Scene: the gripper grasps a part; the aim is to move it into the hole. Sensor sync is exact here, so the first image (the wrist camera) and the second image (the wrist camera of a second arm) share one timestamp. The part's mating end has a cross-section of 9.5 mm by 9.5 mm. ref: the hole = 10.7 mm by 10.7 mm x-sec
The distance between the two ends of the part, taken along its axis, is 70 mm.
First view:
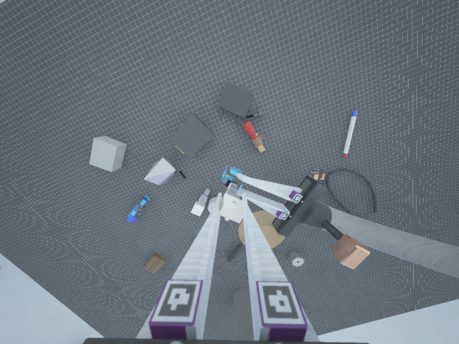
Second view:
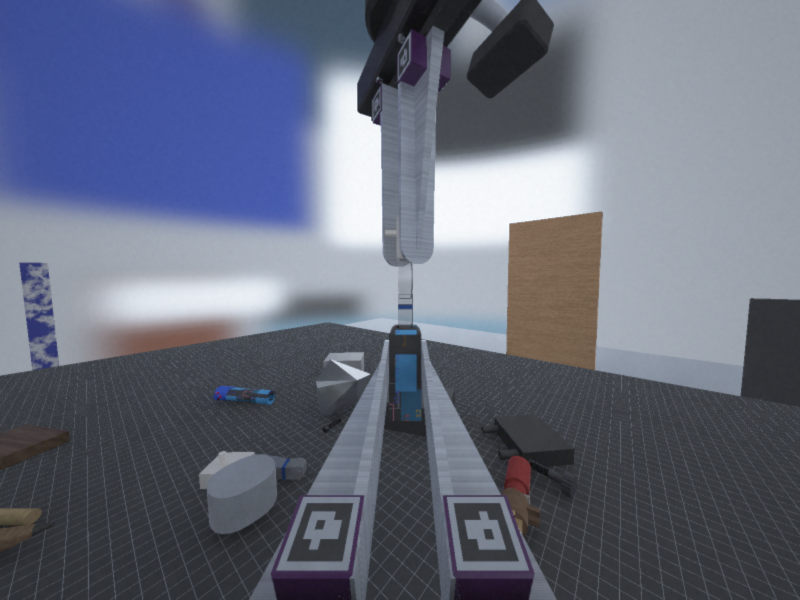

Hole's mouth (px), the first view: (229, 184)
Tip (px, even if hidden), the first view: (232, 185)
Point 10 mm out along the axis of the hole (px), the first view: (229, 187)
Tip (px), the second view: (405, 327)
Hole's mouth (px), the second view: (404, 326)
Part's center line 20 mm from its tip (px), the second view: (405, 296)
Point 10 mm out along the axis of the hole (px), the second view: (404, 311)
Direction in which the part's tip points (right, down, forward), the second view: [0.00, 1.00, 0.04]
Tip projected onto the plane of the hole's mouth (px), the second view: (405, 327)
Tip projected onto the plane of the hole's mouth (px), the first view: (232, 185)
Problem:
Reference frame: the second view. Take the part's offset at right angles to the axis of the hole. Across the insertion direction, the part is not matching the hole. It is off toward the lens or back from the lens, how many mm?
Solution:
Toward the lens, 4 mm.
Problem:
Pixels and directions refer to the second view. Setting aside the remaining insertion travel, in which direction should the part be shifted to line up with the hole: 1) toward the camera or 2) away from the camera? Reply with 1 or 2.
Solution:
2
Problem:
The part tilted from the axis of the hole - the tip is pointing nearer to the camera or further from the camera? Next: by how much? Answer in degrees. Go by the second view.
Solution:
0°
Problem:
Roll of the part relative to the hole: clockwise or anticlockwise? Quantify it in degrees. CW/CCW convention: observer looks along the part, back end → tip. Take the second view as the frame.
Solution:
Hard to tell from this view: probably between 6° clockwise and 26° anticlockwise. A closer look or another angle would help.
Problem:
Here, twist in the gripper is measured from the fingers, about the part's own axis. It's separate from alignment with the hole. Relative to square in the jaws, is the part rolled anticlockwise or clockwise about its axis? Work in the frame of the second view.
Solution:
Clockwise
